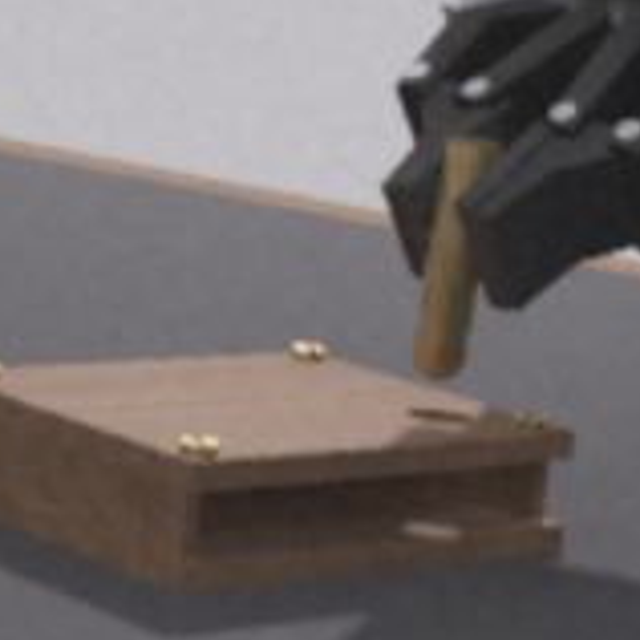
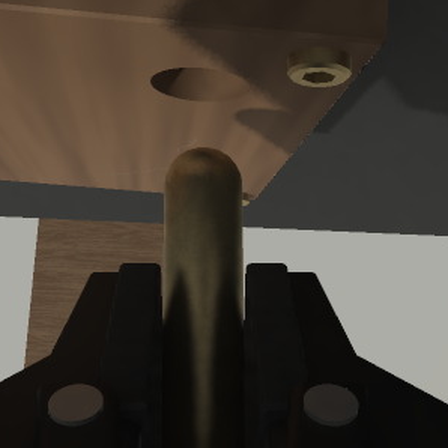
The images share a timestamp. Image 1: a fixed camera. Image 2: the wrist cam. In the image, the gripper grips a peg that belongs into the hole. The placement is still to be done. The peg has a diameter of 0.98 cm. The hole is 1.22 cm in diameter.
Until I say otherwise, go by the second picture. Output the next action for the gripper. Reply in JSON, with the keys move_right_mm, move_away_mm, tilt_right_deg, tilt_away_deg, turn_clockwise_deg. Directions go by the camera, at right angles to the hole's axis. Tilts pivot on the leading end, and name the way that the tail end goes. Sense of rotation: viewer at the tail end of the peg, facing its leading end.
{"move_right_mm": -0.9, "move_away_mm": -3.3, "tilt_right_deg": -4, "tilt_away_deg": 0, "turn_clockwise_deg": 0}
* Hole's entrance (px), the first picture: (439, 415)
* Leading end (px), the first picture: (435, 380)
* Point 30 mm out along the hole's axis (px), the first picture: (458, 253)
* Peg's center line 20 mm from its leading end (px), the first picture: (453, 272)
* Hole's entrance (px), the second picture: (200, 85)
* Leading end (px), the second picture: (203, 148)
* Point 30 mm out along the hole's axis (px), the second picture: (182, 333)
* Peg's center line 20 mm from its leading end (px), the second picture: (203, 309)
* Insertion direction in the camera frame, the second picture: [0.07, -0.99, 0.13]
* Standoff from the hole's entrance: 7.0 mm
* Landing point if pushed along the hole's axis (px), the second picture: (207, 95)
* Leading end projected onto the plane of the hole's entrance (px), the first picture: (431, 418)
